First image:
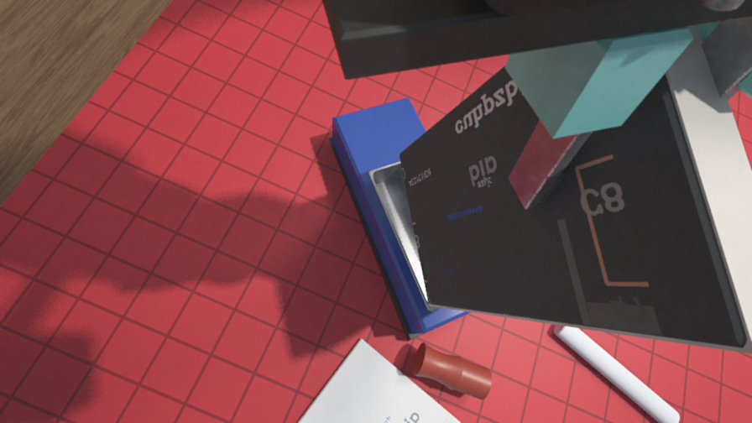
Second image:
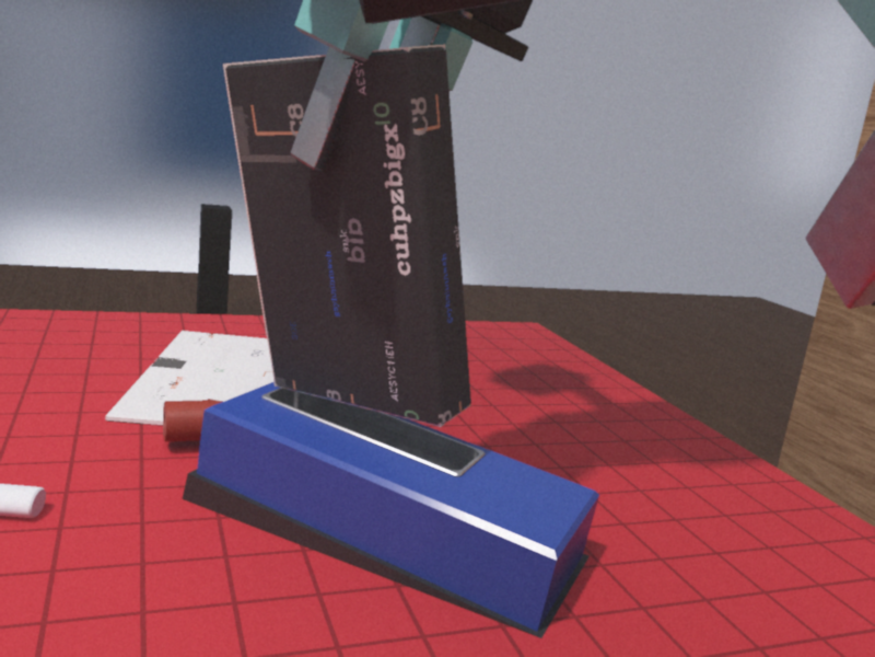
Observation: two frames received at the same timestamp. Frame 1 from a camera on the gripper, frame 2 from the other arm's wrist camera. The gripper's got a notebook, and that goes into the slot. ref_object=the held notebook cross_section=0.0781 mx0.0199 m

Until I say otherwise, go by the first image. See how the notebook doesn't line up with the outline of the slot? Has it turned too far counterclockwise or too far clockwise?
clockwise

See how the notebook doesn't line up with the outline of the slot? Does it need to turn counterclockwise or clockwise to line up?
counterclockwise

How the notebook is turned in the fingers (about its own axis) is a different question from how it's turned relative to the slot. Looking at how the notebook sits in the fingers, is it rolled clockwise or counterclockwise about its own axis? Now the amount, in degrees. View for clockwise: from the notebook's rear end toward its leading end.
2° clockwise

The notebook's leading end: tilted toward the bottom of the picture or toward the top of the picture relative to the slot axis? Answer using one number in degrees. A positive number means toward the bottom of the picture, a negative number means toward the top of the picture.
-9

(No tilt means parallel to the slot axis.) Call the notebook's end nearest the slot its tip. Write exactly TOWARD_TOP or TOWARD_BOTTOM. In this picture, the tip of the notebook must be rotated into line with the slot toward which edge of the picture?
TOWARD_BOTTOM

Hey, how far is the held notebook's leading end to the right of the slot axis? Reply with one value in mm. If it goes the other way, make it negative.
+3

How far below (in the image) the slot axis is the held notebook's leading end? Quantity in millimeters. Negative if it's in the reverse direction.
+1

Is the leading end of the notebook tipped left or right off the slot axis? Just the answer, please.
left

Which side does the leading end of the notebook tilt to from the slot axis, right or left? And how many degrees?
13° left
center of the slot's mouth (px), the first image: [417, 229]
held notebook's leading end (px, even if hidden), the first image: [429, 224]
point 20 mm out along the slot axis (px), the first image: [426, 217]
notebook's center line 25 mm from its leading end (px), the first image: [456, 216]
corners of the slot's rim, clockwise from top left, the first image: [370, 172], [405, 161], [468, 292], [430, 309]
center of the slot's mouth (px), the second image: [371, 423]
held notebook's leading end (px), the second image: [368, 395]
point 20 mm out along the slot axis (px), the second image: [381, 372]
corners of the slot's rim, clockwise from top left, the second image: [264, 395], [299, 381], [482, 451], [457, 473]
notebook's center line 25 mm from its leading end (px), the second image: [360, 330]
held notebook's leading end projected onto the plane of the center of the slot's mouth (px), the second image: [363, 423]
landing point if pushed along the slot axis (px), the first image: [423, 230]

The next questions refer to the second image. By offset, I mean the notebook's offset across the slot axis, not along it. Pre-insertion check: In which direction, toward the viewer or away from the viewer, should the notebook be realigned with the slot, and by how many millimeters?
Away from the viewer, 2 mm

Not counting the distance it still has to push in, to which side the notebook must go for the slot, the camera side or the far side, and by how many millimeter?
To the far side, 2 mm.
